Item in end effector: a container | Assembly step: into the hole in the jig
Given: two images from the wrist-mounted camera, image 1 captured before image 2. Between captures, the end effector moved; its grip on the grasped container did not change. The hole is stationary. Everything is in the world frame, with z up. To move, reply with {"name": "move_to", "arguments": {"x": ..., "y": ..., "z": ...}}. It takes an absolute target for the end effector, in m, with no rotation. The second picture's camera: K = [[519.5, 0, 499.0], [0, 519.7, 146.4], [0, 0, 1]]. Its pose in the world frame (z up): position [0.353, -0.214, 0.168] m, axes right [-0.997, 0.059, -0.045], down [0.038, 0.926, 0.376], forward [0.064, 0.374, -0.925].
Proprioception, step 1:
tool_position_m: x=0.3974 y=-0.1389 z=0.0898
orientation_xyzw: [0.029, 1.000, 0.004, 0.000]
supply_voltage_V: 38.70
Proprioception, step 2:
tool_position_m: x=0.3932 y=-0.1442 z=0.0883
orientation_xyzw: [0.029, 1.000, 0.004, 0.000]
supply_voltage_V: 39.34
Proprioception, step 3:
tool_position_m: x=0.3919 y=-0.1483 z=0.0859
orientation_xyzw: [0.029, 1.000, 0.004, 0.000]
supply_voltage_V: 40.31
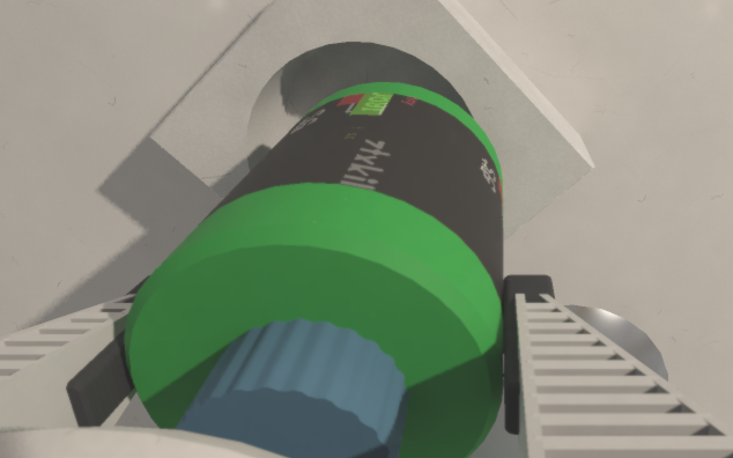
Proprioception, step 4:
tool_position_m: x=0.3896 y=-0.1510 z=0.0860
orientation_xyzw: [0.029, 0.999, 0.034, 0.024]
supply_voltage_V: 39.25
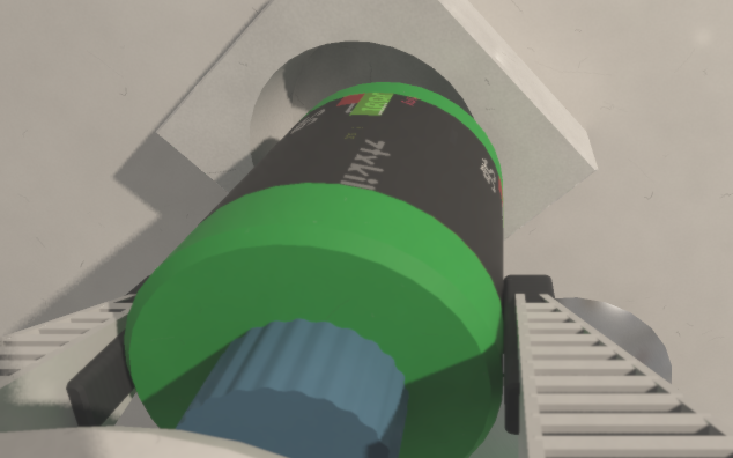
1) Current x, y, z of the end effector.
x=0.3896 y=-0.1510 z=0.0860
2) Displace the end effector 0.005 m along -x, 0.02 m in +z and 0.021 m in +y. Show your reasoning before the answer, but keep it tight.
Now at x=0.3896 y=-0.1510 z=0.0860
Move by x=-0.0050 y=0.0210 z=0.0200
x: 0.3896 - 0.0050 = 0.3846
y: -0.1510 + 0.0210 = -0.1300
z: 0.0860 + 0.0200 = 0.1060
So: {"name": "move_to", "arguments": {"x": 0.3846, "y": -0.1300, "z": 0.1060}}
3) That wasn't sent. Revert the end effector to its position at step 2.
{"name": "move_to", "arguments": {"x": 0.3932, "y": -0.1442, "z": 0.0883}}
